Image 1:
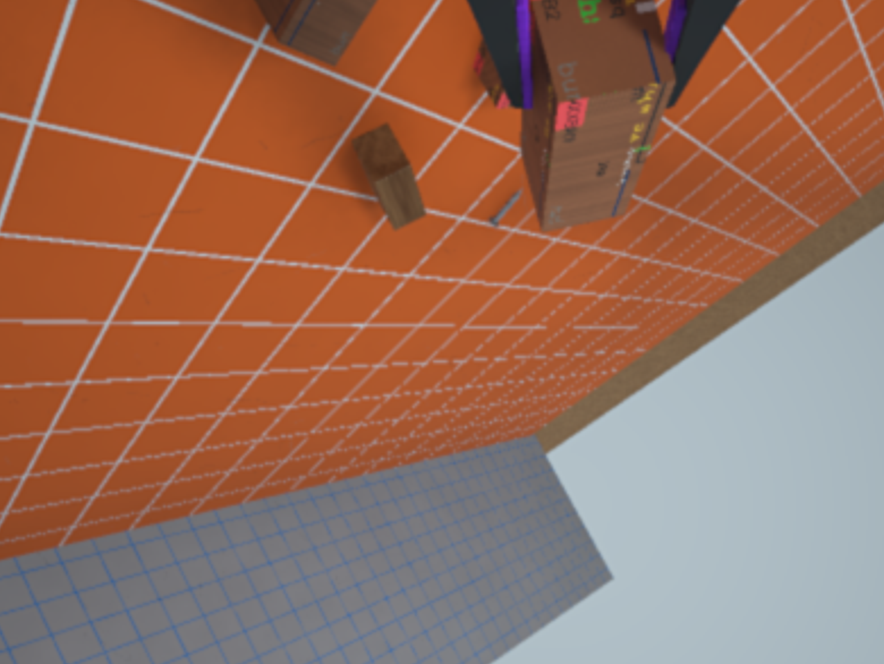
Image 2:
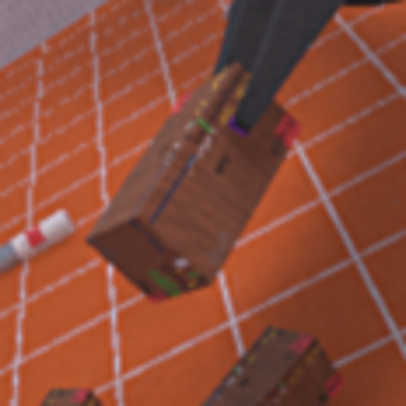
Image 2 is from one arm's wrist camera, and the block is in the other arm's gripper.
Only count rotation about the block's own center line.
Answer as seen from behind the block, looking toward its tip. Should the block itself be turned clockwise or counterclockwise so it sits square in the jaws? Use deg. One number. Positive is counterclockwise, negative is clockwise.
-15

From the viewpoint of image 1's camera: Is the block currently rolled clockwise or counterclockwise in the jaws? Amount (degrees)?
counterclockwise, 15 deg

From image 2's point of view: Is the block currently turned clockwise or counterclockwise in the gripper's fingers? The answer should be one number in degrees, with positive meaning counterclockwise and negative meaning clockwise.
-15

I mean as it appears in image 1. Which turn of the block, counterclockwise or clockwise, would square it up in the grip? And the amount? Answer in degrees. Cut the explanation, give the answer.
clockwise, 15 deg
